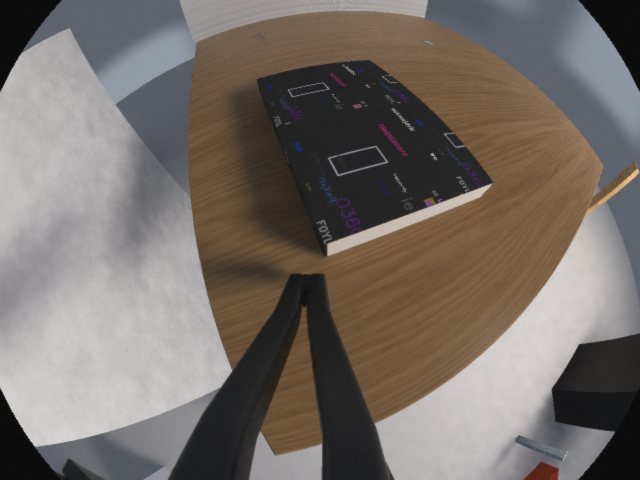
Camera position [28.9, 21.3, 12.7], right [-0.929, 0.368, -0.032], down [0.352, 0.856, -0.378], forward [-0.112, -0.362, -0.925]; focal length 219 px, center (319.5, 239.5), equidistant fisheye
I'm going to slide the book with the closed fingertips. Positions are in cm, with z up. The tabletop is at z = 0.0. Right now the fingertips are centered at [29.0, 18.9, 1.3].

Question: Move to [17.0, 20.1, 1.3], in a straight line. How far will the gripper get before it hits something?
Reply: All the way

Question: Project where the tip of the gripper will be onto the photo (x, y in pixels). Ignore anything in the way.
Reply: [479, 226]

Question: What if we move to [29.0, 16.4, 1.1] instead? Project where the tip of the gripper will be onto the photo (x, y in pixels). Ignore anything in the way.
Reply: [292, 243]
